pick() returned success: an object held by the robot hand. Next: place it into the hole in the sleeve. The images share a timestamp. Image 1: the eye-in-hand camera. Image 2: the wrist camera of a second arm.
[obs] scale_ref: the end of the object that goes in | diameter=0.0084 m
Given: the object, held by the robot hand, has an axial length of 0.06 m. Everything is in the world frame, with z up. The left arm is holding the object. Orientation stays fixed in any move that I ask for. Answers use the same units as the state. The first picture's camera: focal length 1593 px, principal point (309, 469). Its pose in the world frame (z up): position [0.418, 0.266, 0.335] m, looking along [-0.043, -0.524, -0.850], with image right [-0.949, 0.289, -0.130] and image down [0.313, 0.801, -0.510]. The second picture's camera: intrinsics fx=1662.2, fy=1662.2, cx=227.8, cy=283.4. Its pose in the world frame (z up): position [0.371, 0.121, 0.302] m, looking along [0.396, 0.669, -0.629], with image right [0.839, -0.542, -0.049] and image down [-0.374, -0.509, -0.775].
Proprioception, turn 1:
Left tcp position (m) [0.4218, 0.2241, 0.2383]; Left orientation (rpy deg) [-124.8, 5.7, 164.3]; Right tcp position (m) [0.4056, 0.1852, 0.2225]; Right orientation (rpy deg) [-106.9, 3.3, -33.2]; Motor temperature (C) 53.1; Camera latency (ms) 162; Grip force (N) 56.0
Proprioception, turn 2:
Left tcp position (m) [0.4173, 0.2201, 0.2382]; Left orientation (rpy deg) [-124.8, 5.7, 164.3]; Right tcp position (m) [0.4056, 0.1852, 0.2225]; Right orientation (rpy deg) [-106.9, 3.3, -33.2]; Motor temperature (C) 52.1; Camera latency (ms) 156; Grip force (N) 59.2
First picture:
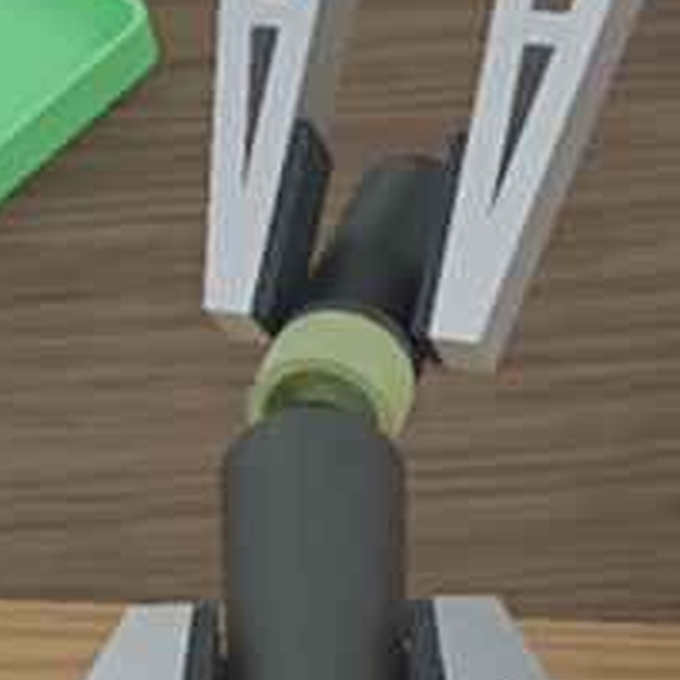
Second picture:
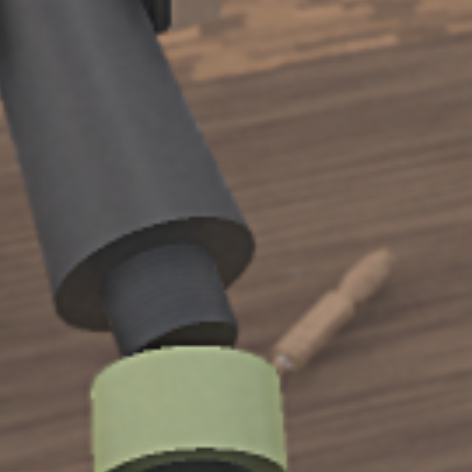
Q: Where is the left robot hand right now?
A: [0.4173, 0.2201, 0.2382]
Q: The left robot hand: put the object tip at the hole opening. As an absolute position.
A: [0.4161, 0.2180, 0.2372]
